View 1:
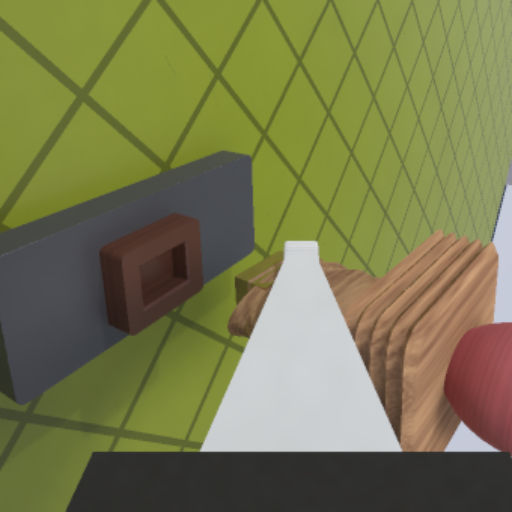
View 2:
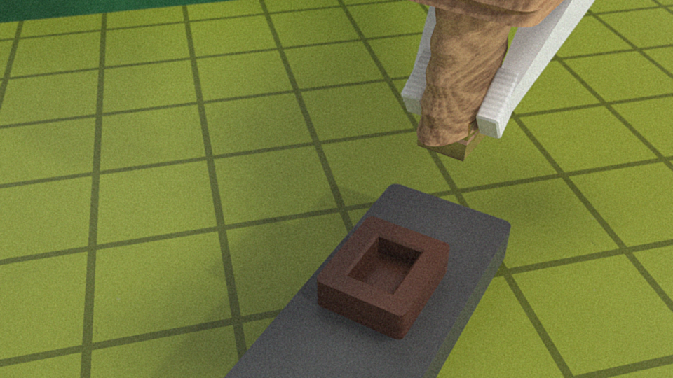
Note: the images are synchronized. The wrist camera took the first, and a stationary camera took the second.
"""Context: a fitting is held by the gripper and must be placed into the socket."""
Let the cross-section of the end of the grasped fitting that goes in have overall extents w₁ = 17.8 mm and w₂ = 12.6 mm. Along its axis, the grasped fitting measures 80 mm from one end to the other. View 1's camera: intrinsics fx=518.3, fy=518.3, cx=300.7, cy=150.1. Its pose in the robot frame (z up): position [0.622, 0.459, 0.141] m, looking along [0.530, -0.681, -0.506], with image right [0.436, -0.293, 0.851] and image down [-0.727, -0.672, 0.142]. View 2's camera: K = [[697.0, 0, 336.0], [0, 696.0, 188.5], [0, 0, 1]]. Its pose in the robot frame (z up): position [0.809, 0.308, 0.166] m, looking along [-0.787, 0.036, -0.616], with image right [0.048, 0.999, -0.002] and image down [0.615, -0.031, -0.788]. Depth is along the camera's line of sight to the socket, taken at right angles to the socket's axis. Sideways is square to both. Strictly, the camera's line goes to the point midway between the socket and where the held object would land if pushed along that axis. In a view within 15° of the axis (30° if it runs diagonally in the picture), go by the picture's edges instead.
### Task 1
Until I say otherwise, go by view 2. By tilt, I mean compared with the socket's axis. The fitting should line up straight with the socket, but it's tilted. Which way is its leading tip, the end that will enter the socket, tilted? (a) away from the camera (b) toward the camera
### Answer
b
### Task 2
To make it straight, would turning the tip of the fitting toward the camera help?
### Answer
No
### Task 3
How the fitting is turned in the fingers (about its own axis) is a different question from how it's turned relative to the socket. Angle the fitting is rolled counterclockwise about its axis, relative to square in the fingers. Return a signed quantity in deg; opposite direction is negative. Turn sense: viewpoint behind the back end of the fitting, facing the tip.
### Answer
0
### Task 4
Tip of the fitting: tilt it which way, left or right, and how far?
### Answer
3° to the right
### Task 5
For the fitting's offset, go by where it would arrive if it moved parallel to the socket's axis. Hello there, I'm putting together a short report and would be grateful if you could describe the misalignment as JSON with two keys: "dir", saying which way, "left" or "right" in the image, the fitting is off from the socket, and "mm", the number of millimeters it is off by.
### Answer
{"dir": "right", "mm": 15.5}
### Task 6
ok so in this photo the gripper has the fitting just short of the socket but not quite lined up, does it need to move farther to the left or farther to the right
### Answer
farther to the left
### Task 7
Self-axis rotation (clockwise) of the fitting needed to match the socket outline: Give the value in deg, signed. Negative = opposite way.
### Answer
-1
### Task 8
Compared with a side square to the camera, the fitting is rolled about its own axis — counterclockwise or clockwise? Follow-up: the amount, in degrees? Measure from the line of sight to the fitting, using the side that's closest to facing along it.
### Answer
Clockwise, 18°
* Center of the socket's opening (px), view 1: [166, 274]
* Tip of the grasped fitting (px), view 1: [258, 284]
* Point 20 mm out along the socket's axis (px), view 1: [213, 291]
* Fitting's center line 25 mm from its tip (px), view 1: [337, 314]
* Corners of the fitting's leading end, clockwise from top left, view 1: [234, 276], [277, 251], [278, 290], [237, 318]
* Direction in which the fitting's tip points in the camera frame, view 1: [-0.80, -0.14, 0.58]
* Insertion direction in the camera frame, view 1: [-0.85, -0.14, 0.51]
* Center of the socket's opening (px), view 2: [385, 261]
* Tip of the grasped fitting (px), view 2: [453, 139]
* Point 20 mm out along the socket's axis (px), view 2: [388, 209]
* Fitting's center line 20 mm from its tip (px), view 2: [467, 66]
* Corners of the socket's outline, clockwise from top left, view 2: [378, 234], [421, 250], [391, 292], [347, 273]
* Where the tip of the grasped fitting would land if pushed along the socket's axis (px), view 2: [438, 262]
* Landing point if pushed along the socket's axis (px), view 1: [144, 245]
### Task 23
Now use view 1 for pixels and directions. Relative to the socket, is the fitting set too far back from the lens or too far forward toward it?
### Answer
Too far forward toward the lens, 14.4 mm.
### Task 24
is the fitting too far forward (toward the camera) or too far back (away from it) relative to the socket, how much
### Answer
too far forward, 14.4 mm
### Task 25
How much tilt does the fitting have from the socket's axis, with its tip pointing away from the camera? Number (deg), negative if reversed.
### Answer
5
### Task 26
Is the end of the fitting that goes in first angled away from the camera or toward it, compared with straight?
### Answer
away
